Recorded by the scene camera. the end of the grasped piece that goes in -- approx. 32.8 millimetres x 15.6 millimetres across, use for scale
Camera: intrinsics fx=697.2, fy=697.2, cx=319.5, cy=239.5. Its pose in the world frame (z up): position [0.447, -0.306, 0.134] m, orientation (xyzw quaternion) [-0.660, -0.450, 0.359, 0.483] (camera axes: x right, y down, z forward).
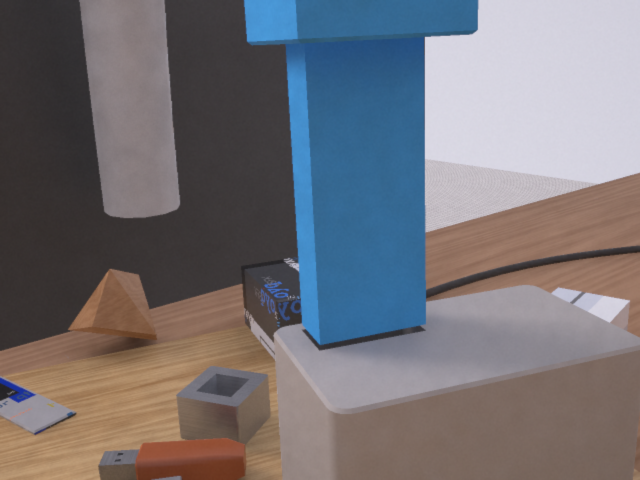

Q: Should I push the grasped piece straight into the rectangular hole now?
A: Yes. It's lined up and straight, so slide it straight in.
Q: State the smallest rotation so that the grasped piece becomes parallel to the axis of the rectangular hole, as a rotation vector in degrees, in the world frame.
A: [-1, 0, 0]
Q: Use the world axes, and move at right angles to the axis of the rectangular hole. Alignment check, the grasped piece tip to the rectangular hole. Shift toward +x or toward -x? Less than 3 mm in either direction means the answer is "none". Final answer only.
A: none
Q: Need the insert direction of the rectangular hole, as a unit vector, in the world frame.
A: [0.00, 0.00, -1.00]
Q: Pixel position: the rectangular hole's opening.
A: (363, 330)
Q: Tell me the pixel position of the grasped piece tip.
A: (363, 324)
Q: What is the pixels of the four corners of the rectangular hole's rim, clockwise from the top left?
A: (301, 329), (402, 311), (426, 330), (319, 350)
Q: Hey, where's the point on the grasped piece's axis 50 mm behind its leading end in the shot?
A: (357, 155)
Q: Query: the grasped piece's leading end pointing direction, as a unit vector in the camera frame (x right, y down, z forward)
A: [0.05, 0.96, 0.28]
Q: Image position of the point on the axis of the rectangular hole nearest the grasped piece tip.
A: (363, 324)
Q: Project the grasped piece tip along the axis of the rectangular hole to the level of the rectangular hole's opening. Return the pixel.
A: (363, 330)
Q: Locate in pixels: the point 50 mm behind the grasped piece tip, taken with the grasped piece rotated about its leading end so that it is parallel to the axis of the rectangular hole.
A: (359, 155)
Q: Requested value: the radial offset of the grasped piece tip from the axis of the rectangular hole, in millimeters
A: 0.2 mm
